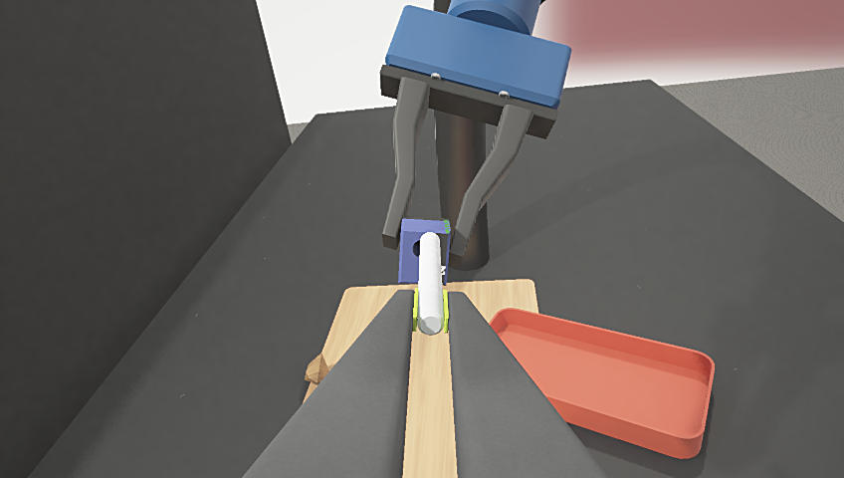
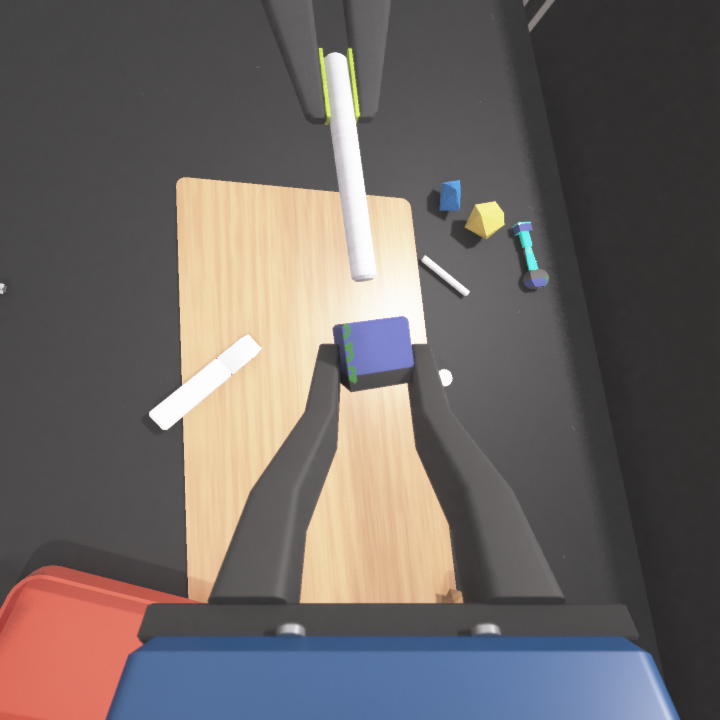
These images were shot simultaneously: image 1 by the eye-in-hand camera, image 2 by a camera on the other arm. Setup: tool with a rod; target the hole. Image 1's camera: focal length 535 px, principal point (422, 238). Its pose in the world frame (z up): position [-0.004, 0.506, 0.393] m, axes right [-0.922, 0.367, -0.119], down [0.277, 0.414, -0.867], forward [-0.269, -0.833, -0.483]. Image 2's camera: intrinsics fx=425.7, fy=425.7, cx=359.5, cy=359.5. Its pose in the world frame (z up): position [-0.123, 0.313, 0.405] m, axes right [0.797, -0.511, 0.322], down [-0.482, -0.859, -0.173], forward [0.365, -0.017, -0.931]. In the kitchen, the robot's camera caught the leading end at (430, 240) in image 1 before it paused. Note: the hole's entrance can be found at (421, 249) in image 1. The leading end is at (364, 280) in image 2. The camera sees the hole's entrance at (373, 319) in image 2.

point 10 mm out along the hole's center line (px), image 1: (421, 256)
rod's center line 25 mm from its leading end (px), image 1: (430, 265)
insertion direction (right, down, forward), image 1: [0.00, -0.29, 0.96]
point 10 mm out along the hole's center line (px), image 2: (369, 288)
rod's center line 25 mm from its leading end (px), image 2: (353, 197)
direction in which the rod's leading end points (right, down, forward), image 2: [0.14, 0.99, 0.02]
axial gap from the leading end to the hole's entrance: 12 mm
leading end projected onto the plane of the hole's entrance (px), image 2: (369, 320)
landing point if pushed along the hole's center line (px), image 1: (429, 232)
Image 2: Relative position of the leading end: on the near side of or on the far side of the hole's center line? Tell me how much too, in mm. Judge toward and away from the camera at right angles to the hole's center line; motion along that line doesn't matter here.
8 mm to the near side
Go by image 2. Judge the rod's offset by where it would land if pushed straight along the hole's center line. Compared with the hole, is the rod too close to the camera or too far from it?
Too close
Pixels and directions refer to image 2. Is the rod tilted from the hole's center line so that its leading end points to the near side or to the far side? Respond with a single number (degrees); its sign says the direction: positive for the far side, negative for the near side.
-4.0
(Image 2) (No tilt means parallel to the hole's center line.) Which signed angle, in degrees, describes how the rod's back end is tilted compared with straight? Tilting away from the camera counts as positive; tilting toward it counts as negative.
+4.0°
